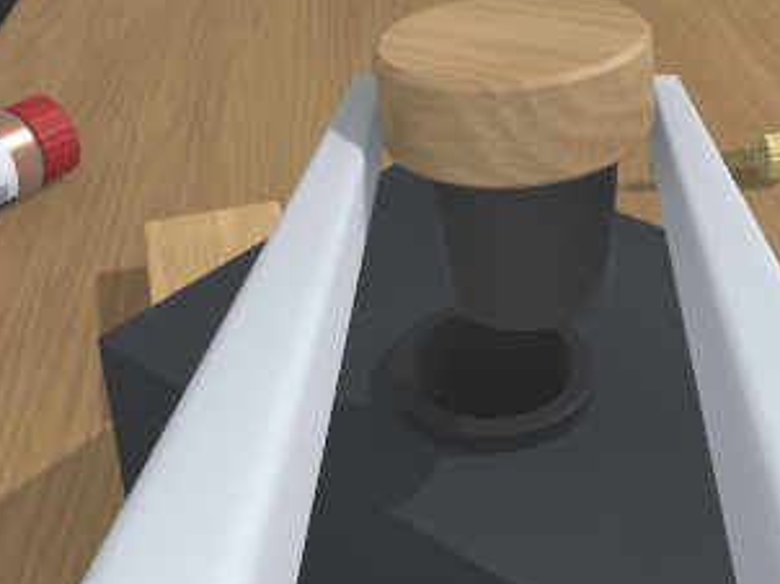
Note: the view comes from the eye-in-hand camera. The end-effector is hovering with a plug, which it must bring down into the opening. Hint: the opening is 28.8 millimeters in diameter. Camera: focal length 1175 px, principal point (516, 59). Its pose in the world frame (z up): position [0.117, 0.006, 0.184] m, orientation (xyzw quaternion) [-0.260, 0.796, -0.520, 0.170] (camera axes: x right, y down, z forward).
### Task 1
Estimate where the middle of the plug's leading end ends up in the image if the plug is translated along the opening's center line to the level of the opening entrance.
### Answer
(530, 409)
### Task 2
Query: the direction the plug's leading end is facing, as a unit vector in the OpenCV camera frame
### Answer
[0.07, 0.94, 0.34]
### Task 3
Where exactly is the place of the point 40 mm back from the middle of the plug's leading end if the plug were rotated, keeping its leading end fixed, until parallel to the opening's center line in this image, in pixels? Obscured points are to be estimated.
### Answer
(532, 46)
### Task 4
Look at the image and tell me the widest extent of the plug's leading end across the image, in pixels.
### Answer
161 px
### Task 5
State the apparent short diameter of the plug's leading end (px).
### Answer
85 px
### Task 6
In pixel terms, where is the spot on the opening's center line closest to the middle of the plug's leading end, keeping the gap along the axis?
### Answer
(490, 242)
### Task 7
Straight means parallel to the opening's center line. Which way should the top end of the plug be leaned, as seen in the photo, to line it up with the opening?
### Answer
Right
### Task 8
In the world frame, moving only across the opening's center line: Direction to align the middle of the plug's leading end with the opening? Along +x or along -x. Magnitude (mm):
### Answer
+x, 13 mm
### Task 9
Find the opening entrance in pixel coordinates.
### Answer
(491, 361)
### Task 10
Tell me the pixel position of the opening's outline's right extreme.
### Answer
(574, 361)
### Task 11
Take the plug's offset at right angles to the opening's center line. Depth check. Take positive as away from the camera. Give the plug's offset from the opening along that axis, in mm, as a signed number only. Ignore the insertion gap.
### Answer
-12
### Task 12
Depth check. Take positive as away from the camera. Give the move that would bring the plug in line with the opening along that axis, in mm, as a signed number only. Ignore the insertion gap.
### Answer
+12
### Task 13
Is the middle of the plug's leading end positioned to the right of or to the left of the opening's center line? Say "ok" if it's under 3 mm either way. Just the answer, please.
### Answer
right
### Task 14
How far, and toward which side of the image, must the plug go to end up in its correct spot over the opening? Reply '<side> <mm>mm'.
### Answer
left 7mm
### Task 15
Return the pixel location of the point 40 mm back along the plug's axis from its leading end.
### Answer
(511, 41)
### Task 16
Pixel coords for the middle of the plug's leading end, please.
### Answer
(531, 285)
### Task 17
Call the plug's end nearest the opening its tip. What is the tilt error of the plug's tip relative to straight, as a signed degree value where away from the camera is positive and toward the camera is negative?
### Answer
-4°
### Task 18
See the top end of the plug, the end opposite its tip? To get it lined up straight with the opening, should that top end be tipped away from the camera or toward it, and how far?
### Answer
Toward the camera, 4 degrees.
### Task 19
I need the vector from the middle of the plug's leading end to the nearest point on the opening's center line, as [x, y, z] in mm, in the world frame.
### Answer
[12.6, -6.0, 0.0]
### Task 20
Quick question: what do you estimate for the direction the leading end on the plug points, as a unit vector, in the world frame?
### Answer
[-0.10, 0.01, -1.00]
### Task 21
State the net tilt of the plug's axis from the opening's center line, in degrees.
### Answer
6°
